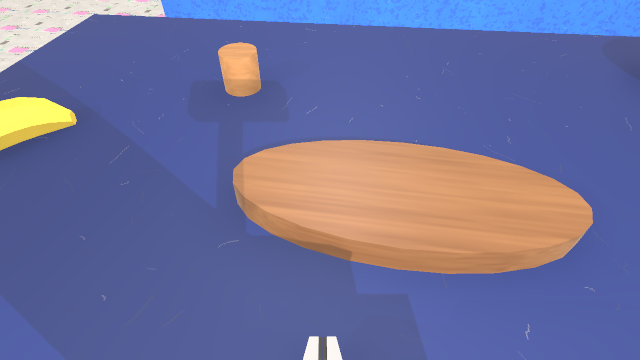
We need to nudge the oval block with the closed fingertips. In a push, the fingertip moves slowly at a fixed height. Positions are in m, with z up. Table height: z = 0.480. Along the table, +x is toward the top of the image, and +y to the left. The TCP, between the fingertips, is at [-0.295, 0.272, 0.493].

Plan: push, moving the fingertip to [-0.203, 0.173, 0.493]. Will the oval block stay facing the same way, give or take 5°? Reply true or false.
false
